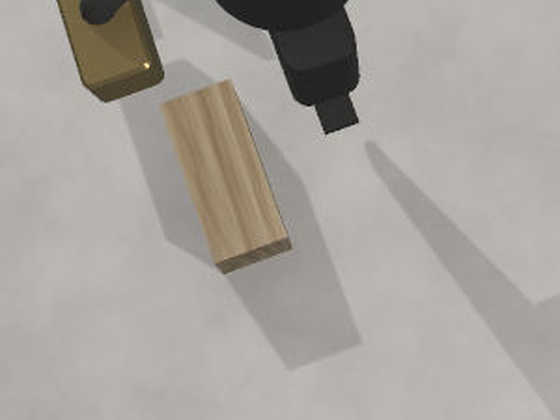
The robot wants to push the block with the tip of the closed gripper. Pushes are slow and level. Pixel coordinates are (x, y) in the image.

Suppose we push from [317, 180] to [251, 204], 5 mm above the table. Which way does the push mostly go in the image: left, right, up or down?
left

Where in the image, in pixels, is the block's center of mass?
[226, 177]

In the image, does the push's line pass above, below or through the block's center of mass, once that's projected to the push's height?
Below it

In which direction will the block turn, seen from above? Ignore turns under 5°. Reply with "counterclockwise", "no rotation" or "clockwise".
clockwise
